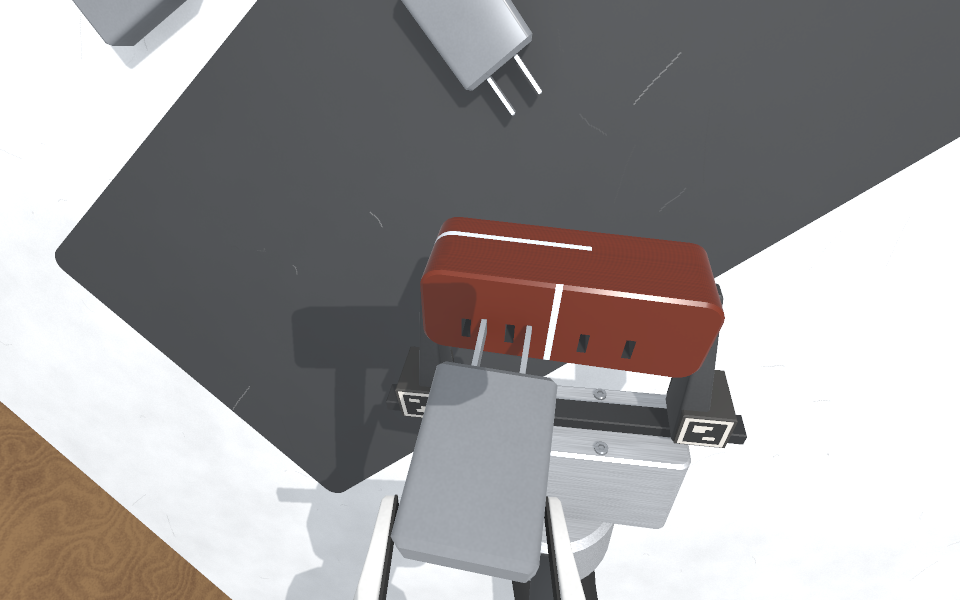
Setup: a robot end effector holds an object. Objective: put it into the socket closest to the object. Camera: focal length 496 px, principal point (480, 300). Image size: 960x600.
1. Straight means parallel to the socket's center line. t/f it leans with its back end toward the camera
false

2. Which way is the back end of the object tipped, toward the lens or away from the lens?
Away from the lens

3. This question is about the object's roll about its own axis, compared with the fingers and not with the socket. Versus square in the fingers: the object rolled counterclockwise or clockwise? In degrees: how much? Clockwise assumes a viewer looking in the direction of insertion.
counterclockwise, 1.7°

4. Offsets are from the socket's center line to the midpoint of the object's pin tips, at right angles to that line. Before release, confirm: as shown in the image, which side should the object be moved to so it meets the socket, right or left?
Left

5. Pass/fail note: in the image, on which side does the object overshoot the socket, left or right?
Right

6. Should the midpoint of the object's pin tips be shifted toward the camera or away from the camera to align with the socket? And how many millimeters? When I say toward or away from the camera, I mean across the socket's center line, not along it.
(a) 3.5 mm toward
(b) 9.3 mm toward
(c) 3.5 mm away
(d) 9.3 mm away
c

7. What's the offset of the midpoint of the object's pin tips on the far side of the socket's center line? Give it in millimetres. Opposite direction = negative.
-3.5

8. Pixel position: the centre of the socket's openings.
(487, 330)

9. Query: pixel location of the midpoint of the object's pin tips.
(506, 327)

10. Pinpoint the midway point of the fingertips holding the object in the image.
(471, 501)

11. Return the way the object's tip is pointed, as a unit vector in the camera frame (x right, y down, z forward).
[0.18, -0.79, 0.59]

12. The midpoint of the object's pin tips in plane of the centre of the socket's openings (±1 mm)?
yes

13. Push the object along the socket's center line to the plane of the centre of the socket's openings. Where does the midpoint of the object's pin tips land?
(507, 325)

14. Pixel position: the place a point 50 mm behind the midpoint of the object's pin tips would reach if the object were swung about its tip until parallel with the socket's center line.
(478, 497)
